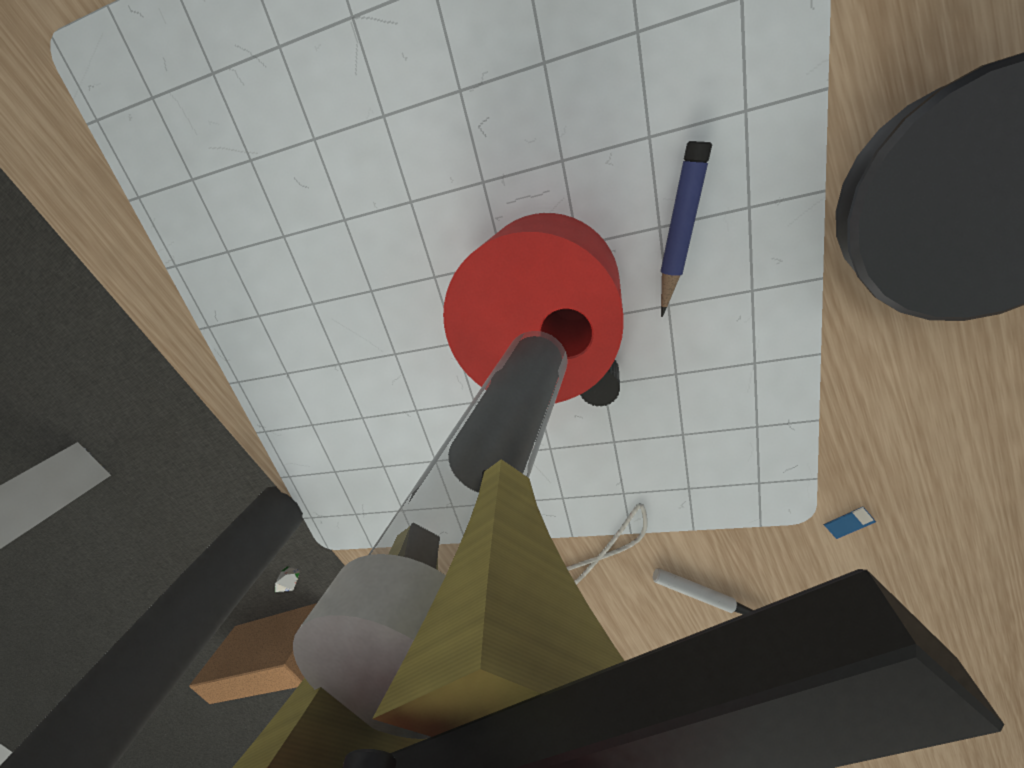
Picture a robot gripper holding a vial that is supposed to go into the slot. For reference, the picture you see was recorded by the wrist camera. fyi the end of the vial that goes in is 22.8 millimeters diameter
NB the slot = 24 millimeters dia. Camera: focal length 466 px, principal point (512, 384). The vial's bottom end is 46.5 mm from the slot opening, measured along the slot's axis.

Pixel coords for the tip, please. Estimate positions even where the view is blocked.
(537, 358)
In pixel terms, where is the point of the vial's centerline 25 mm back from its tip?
(522, 388)
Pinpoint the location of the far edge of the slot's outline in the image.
(559, 356)
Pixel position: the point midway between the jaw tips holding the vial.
(459, 505)
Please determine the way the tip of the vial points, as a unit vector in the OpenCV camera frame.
[0.24, -0.43, 0.87]
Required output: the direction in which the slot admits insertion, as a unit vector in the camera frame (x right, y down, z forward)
[0.18, -0.45, 0.88]
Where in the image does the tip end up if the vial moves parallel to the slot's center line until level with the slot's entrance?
(550, 318)
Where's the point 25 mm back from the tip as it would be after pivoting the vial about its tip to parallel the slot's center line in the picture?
(527, 389)
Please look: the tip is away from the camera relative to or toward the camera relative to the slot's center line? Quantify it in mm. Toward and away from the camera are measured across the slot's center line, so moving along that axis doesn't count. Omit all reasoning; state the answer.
toward, 5.4 mm
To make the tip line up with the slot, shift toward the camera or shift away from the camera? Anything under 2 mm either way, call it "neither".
away
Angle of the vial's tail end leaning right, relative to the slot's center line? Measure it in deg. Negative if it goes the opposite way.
-3.8
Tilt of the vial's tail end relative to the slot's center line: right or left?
left
